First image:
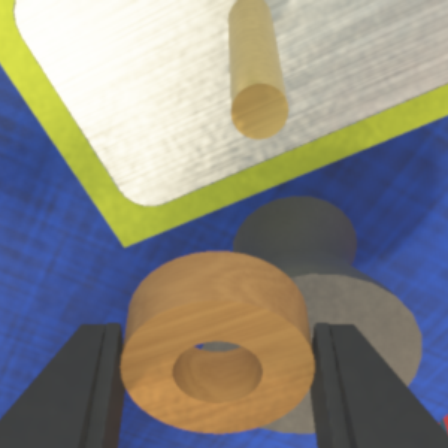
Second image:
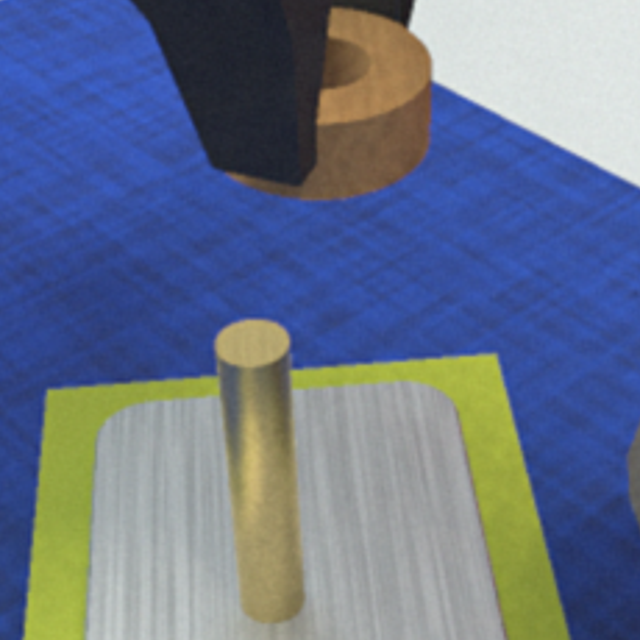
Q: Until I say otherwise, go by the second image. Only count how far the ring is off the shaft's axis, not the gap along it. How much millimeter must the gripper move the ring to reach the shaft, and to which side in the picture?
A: 10.2 mm to the left
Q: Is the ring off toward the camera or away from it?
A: toward
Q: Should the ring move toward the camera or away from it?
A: away
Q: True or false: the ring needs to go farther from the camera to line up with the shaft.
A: True
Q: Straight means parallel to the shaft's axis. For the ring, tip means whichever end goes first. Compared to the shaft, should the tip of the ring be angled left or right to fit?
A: Right.
